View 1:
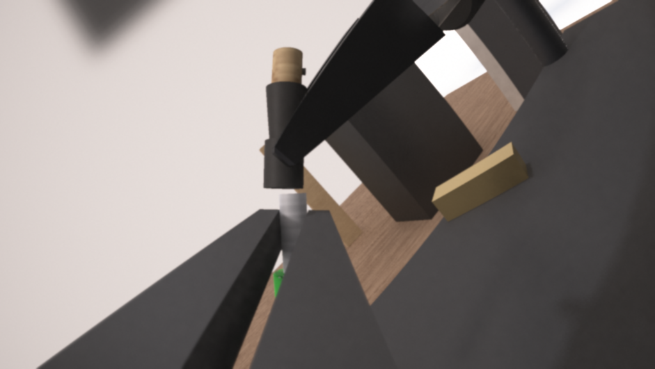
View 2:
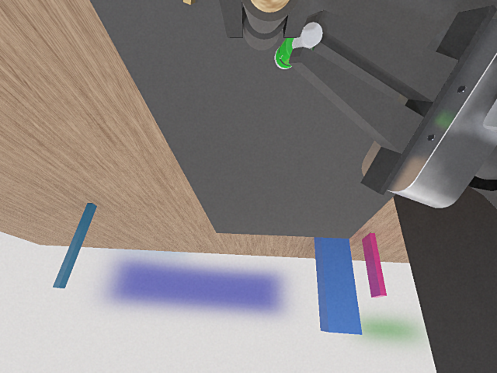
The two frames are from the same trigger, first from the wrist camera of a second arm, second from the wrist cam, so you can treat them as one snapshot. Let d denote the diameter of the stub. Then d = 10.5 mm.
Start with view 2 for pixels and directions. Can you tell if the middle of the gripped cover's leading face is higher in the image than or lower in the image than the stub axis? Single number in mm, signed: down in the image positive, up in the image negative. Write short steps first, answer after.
Leading end at (261, 29), stub at (312, 34)
Gap along the axis ≈ 2.8 mm
Pushed straight on, it lands at (261, 30)
Its miss has a component of 3.5 px up in the image
Scale that way ≈ 2.28 px/mm
Offset = 3.5 / 2.28 = 1.5 mm
Answer: -1.5
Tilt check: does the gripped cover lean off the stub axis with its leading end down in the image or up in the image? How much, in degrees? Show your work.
Leading end at (261, 29)
30 mm back along its center line: (266, 6)
If it were straight, that would be at (265, 12)
The difference has a component of 5.8 px up in the image
At about 3.12 px/mm, that's 5.8 / 3.12 = 1.9 mm
Its back end leans asin(1.9 / 30) = 4° that way, so its leading end points down in the image
Answer: Down, 4°
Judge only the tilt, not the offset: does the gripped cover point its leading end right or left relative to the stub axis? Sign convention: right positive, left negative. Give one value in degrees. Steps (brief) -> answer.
Leading end at (261, 29)
30 mm back along its center line: (266, 6)
If it were straight, that would be at (265, 12)
The difference has a component of 0.4 px right
At about 2.61 px/mm, that's 0.4 / 2.61 = 0.2 mm
Its back end leans asin(0.2 / 30) = 0° that way
Answer: 0
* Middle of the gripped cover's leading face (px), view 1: (283, 188)
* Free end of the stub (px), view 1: (292, 193)
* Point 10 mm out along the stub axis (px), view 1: (291, 167)
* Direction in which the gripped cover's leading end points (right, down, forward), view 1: [-0.01, 1.00, -0.07]
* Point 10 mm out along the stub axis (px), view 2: (317, 30)
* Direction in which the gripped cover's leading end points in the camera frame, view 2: [-0.01, -0.31, 0.95]
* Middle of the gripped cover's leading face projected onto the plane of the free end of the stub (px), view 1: (283, 194)
